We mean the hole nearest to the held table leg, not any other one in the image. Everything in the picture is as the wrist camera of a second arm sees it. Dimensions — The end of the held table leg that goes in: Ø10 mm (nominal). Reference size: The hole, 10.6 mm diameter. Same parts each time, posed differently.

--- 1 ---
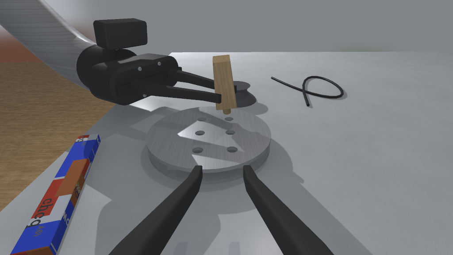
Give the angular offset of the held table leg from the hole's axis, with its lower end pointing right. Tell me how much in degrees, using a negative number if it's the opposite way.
5

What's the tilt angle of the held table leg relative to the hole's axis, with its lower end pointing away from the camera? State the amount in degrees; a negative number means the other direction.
11
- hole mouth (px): (228, 118)
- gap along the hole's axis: 8.4 mm

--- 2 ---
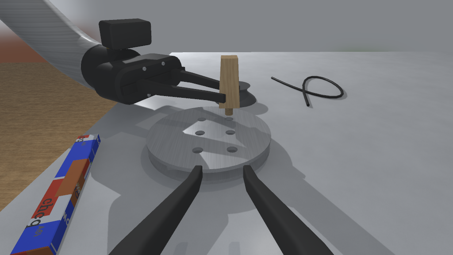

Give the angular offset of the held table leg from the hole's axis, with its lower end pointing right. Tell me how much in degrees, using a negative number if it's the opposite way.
0

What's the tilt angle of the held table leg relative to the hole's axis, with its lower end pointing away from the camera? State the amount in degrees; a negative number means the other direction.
0
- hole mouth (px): (228, 118)
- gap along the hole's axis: 6.4 mm

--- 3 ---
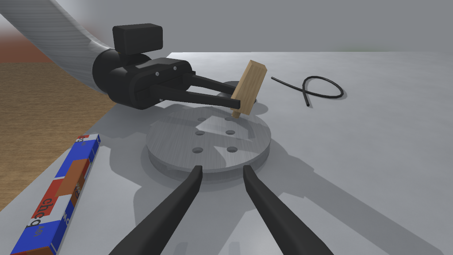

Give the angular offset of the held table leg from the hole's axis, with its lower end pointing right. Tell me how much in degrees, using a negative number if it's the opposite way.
-21

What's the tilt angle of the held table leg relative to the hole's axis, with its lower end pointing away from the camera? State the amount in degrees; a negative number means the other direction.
4
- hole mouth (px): (228, 118)
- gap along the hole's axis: 3.6 mm

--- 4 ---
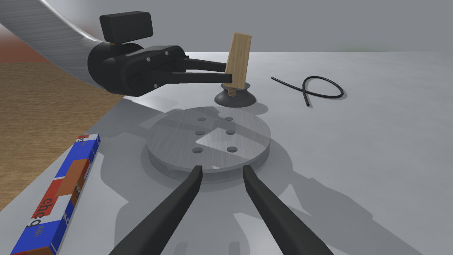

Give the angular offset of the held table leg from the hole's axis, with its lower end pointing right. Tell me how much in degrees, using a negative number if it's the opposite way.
-9

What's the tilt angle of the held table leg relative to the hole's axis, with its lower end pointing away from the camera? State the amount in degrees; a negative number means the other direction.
-2
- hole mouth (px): (228, 118)
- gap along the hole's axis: 29.4 mm

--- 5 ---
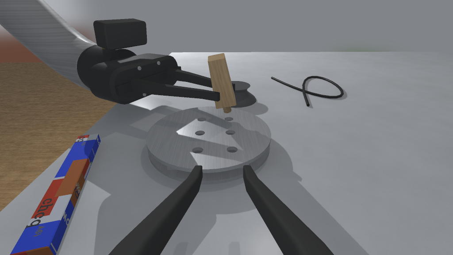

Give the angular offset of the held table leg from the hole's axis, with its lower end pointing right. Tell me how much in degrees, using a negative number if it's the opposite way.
10

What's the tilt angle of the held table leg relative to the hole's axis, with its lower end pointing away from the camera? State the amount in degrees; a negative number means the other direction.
8
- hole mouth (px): (228, 118)
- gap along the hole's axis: 8.8 mm

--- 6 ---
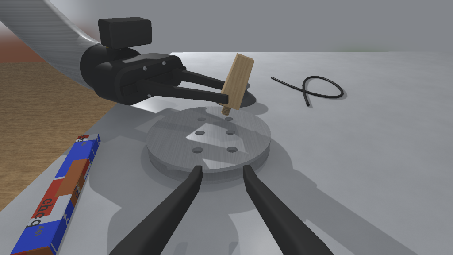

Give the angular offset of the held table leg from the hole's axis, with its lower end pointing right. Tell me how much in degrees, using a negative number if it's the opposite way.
-19

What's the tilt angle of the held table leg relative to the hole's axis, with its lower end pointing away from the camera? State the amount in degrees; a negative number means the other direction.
-4
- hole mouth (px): (228, 118)
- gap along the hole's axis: 11.0 mm

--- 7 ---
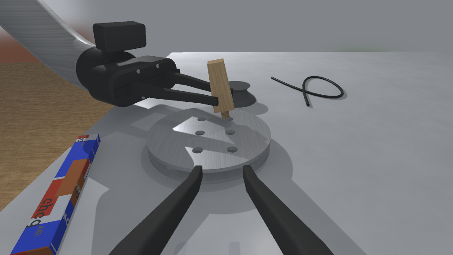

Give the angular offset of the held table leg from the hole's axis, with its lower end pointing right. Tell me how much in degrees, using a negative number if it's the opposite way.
10

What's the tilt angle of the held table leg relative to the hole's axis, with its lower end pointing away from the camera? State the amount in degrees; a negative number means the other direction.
-1
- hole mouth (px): (228, 118)
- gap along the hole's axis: 2.6 mm
